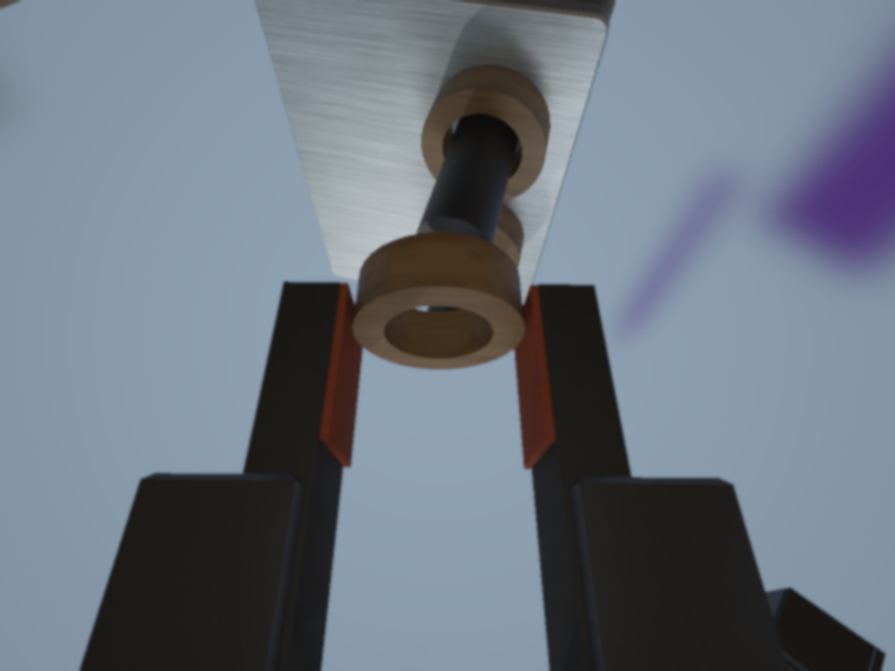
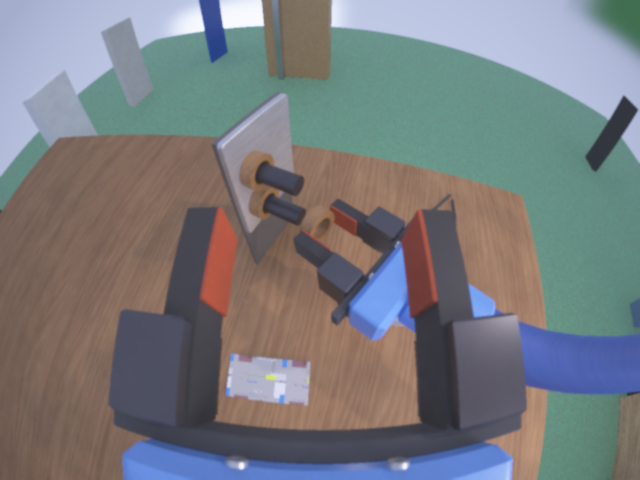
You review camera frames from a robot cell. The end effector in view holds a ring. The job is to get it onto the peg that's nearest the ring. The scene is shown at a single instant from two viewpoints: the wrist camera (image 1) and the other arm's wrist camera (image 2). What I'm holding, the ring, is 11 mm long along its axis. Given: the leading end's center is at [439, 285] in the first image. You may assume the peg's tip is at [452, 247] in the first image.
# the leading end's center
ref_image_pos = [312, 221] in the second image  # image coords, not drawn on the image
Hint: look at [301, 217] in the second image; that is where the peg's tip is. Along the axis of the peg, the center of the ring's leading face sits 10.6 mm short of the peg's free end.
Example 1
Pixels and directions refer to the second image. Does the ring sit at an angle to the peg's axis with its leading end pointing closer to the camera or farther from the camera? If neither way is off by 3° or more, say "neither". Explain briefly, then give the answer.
If it were straight, the ring would be seen about 73° from end-on
It's seen about 62° from end-on
Its back end leans 73 - 62 = 11° closer to the camera, so its leading end points farther from the camera
So: Farther

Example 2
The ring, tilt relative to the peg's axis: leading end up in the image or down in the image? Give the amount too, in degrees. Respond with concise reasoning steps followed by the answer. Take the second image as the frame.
Leading end at [312, 221]
10 mm back along its center line: [321, 227]
If it were straight, that would be at [322, 226]
The difference has a component of 1.9 px down in the image
At about 1.2 px/mm, that's 1.9 / 1.2 = 1.6 mm
Its back end leans asin(1.6 / 10) = 9° that way, so its leading end points up in the image
So: 9° up

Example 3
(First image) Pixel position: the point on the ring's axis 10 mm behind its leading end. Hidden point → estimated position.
[438, 328]

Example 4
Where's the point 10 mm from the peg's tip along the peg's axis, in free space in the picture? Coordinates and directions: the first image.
[441, 283]

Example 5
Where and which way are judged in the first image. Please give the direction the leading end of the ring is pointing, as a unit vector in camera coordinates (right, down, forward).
[0.01, -0.88, 0.48]

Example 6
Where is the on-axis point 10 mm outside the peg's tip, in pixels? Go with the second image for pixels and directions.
[311, 221]

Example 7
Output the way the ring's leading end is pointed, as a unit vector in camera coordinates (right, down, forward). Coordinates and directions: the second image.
[-0.75, -0.52, 0.41]

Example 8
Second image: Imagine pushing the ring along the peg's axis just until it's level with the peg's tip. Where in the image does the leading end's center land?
[301, 217]

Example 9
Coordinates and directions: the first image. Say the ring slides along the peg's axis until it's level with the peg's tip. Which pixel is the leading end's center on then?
[451, 247]

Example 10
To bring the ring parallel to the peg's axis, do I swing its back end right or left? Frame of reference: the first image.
Left
